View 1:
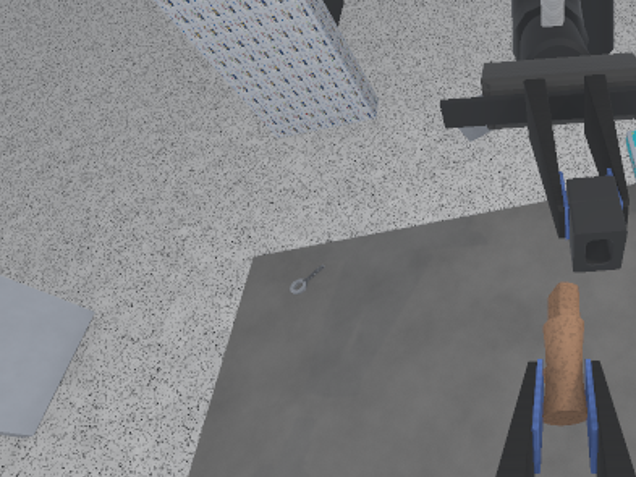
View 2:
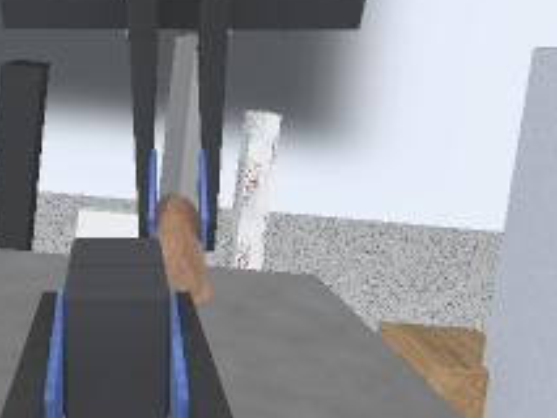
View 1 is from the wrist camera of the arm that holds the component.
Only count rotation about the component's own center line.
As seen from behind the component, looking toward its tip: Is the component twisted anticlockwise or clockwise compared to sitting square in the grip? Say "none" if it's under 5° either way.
Clockwise
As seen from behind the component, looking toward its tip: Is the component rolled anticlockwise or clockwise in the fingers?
Clockwise
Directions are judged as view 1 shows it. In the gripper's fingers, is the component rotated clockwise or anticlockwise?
Clockwise
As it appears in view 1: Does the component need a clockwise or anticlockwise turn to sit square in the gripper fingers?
Anticlockwise
